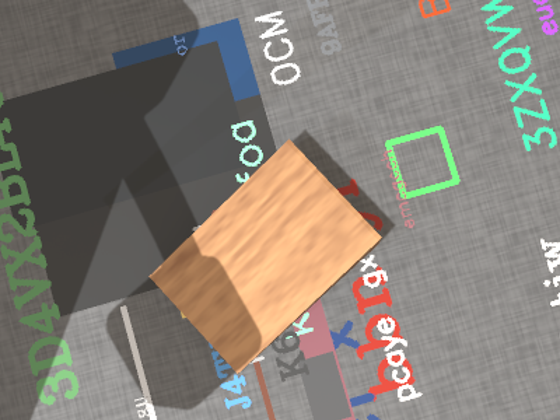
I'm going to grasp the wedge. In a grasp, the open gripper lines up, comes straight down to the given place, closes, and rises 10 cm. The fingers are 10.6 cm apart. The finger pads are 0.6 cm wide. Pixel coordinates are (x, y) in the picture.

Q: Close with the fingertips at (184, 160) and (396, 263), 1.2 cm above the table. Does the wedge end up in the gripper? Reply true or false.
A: true
